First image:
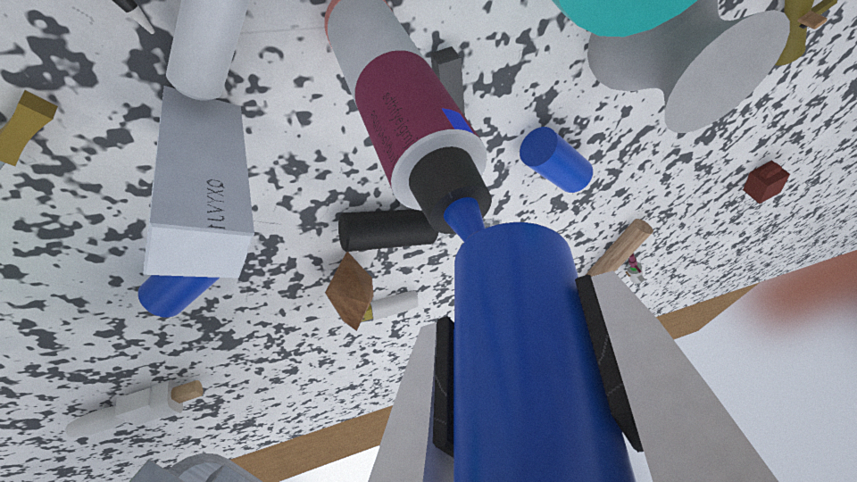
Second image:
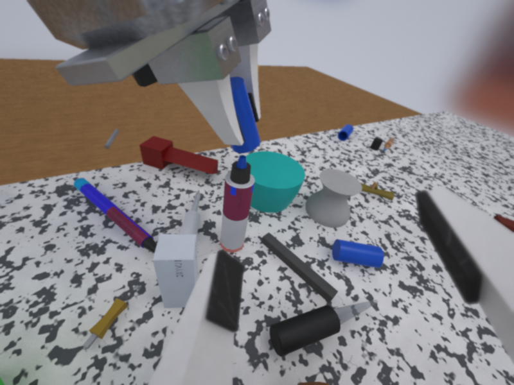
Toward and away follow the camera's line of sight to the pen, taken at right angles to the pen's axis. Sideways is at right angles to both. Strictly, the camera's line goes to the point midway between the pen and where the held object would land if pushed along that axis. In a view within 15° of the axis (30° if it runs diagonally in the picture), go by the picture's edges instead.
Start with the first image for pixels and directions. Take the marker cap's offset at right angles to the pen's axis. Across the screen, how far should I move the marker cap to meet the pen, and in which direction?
3.3 mm to the left
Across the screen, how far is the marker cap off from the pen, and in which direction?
3.3 mm to the right
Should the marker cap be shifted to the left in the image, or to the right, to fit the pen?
It should be shifted to the left.
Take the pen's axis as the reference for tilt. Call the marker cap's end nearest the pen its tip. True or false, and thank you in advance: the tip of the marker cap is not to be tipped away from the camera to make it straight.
True
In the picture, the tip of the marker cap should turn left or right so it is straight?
left
